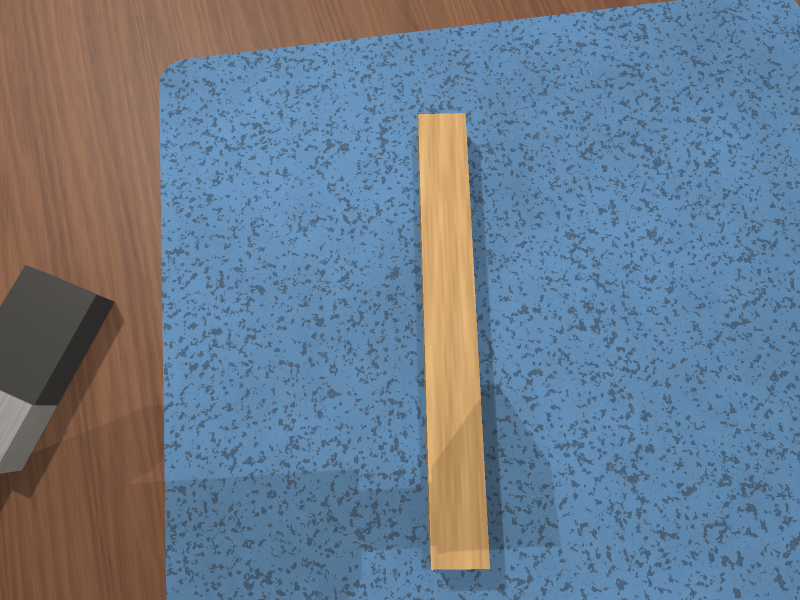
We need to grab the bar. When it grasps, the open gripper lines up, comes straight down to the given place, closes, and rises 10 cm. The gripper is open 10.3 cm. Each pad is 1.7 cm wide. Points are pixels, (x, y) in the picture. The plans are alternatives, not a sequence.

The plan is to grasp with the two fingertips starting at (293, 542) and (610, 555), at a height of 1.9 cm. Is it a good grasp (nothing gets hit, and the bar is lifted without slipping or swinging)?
No

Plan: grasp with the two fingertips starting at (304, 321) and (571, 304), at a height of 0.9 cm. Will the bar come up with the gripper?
Yes

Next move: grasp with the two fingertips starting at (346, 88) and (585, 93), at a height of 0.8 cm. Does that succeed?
No.

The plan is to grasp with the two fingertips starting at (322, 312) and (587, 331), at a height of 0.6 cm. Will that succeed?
Yes.

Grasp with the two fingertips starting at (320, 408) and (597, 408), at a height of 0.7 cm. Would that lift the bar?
Yes.

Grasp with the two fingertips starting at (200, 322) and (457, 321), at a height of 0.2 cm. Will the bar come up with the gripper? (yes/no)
no
